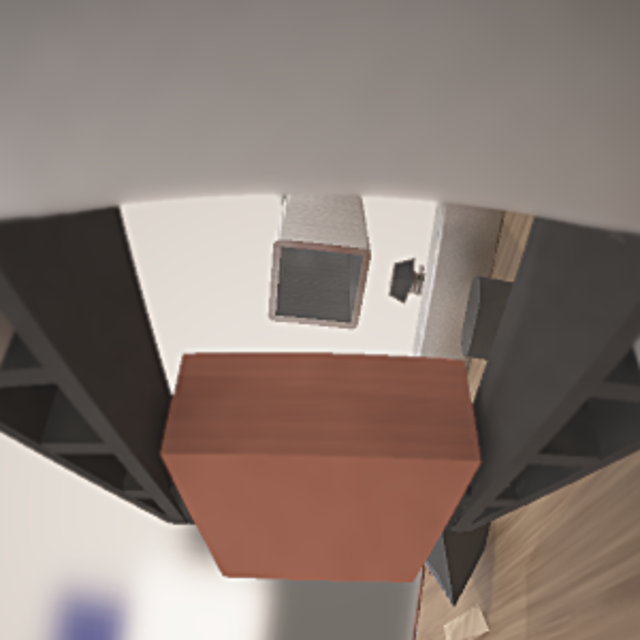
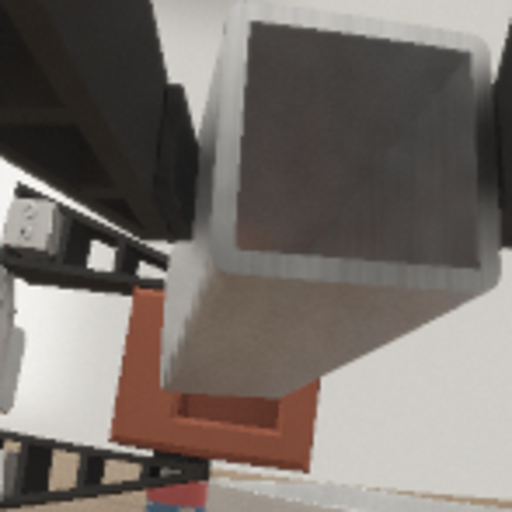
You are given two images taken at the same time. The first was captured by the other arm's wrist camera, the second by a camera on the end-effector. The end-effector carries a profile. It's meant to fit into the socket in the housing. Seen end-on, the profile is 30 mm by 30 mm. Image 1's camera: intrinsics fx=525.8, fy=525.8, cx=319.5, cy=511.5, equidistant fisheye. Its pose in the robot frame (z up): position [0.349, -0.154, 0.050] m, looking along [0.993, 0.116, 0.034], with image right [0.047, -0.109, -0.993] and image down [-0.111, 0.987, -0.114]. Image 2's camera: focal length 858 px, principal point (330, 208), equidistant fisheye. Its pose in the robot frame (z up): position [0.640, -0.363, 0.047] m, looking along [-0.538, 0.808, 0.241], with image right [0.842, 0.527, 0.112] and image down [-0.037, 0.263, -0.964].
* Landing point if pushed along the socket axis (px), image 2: (250, 373)
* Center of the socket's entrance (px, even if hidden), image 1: (314, 449)
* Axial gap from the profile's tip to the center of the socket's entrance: 65.1 mm
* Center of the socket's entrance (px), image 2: (232, 373)
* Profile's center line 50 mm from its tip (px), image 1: (320, 230)
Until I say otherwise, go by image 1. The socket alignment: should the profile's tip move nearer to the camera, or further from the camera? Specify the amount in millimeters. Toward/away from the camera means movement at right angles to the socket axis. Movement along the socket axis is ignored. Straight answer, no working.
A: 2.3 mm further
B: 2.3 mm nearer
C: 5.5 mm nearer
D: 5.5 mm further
C
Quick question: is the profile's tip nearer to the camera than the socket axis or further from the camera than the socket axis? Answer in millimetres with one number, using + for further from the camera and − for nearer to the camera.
5.5
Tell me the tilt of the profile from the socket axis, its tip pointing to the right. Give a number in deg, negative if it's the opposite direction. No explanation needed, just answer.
0
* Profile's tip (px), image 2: (226, 332)
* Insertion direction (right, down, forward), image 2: [0.00, 0.33, 0.94]
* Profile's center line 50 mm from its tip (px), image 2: (258, 287)
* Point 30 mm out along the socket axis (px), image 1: (317, 354)
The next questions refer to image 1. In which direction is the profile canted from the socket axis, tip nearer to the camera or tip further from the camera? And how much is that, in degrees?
Nearer, 13 deg
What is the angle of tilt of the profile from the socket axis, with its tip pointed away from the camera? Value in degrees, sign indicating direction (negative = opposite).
-13
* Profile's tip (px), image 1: (317, 286)
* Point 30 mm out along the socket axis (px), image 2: (220, 357)
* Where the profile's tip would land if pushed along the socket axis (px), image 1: (311, 461)
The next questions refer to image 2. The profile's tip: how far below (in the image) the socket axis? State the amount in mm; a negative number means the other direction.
-0.1
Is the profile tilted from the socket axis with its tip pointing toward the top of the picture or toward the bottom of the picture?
Up
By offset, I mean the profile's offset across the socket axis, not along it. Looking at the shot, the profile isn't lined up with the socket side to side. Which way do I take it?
Left
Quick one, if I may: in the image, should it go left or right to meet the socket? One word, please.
left
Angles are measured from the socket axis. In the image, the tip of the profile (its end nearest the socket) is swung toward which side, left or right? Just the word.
left
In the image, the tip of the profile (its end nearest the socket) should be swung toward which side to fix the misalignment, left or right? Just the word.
right
